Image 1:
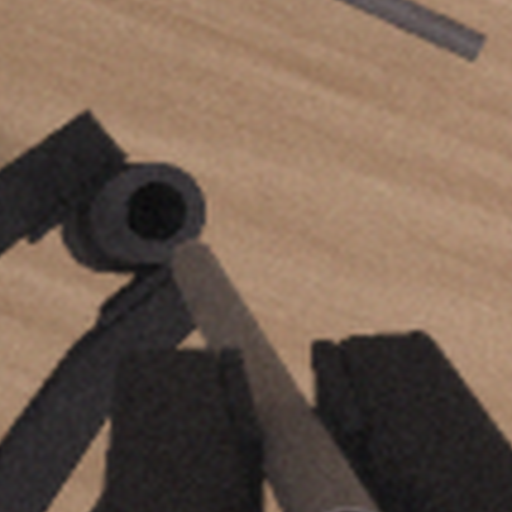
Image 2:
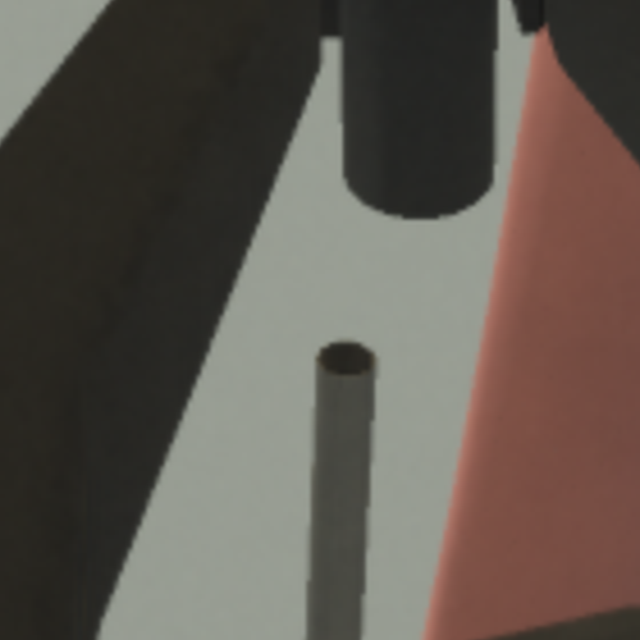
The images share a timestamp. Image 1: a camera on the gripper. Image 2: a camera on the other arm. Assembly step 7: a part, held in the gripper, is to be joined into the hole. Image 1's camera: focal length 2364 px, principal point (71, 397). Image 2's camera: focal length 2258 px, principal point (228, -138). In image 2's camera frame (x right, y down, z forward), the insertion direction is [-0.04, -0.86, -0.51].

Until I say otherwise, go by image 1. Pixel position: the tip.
(192, 261)
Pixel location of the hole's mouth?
(156, 212)
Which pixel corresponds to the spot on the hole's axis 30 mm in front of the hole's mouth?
(180, 205)
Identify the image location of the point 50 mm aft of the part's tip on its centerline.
(225, 322)
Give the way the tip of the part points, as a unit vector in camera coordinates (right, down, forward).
[-0.01, -0.17, 0.99]
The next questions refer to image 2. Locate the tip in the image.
(346, 359)
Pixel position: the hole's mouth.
(418, 170)
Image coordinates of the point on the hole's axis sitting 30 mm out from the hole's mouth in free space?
(419, 438)
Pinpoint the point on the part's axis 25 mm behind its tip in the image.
(336, 587)
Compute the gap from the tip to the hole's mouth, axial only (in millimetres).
18 mm
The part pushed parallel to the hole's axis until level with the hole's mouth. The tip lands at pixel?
(342, 189)
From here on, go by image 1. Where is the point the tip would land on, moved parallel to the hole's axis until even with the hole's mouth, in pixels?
(176, 262)
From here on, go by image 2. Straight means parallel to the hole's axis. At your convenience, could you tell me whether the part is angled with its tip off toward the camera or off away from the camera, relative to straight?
Away
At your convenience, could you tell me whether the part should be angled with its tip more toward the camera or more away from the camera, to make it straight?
Toward
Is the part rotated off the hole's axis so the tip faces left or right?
right
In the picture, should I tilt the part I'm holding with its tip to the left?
Yes
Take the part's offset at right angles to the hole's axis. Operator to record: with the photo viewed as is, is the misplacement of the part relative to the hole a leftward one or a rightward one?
Leftward
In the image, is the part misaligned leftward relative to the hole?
Yes
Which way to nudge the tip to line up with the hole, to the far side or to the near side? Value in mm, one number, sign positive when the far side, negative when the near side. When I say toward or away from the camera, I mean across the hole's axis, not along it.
+2
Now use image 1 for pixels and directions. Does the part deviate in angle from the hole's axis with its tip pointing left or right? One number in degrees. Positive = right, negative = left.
+2
